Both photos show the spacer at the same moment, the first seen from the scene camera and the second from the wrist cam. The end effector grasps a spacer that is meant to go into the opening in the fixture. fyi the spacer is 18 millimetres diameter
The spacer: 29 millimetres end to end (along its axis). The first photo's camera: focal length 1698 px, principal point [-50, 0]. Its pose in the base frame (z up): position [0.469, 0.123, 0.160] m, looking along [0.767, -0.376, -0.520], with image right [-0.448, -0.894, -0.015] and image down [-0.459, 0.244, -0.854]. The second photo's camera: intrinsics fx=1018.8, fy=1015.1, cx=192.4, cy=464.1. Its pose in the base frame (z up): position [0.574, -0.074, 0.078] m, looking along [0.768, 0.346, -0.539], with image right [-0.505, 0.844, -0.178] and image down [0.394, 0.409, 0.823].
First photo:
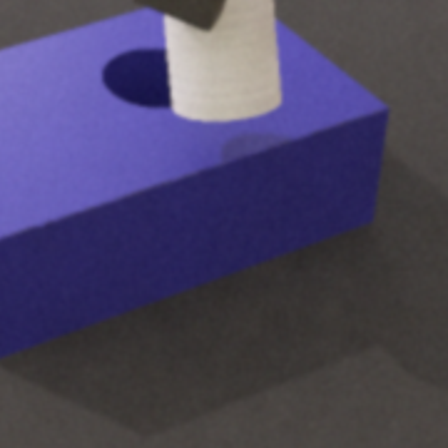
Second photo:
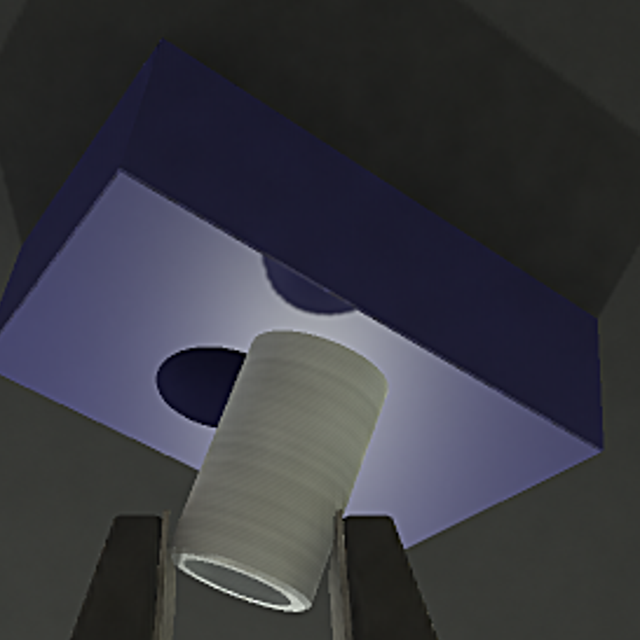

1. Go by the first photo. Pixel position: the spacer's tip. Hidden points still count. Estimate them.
[227, 103]
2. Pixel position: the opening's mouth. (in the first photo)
[155, 77]
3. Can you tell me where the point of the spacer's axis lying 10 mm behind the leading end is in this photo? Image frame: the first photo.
[221, 46]
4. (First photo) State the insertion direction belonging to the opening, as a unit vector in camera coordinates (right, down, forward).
[0.01, 0.85, 0.52]
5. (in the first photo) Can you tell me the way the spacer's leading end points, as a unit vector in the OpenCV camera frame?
[0.13, 0.97, 0.23]
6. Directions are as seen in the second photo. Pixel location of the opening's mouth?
[221, 390]
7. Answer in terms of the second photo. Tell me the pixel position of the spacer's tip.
[318, 368]
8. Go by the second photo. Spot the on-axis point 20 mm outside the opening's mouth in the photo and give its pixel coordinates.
[197, 504]
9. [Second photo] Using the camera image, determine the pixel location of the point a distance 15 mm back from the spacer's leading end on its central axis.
[278, 475]
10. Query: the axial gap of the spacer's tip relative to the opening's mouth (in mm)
9
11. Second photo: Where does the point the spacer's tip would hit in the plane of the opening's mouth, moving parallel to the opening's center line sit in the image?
[326, 313]
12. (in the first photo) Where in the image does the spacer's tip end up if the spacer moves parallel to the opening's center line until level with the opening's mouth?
[223, 148]
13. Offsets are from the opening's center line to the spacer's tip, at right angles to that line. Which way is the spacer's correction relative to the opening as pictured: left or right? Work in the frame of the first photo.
Left
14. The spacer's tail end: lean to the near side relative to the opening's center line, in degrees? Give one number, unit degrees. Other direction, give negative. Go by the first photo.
-17
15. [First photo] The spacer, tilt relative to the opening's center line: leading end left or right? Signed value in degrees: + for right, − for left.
9
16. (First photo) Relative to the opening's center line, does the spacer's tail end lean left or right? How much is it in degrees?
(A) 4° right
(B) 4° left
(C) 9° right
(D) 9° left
D
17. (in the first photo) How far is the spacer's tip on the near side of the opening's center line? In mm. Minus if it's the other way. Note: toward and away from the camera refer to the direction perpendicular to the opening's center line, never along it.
20
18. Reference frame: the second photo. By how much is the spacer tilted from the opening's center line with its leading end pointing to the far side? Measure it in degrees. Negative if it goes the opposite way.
-16
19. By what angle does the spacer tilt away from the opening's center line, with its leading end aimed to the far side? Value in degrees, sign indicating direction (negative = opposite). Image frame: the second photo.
-16
